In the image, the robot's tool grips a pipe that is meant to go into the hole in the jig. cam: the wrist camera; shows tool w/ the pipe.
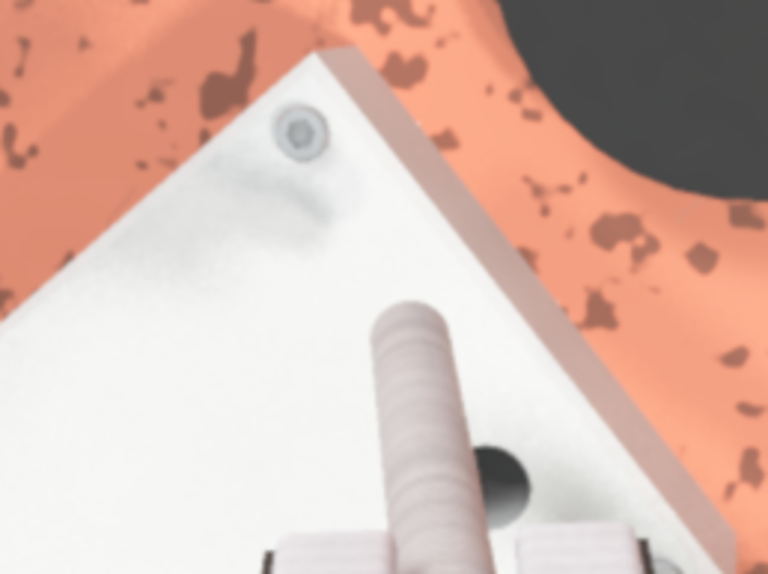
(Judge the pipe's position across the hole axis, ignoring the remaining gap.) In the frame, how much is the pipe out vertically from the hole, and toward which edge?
19.8 mm, toward the top edge
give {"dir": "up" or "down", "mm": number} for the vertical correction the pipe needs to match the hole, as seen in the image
{"dir": "down", "mm": 19.8}
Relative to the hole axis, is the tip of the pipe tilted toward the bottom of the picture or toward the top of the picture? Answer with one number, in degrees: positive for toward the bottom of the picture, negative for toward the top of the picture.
-11
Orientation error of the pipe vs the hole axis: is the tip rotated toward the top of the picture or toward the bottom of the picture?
up
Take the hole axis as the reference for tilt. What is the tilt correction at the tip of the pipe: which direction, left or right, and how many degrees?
Right, 12°
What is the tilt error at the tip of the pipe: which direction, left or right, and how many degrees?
Left, 12°
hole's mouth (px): (487, 488)
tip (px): (410, 338)
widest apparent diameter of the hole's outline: 88 px
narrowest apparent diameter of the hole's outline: 84 px
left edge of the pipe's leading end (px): (369, 341)
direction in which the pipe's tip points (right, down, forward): [-0.08, -0.49, 0.87]
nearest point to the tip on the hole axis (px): (452, 552)
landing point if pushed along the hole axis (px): (450, 297)
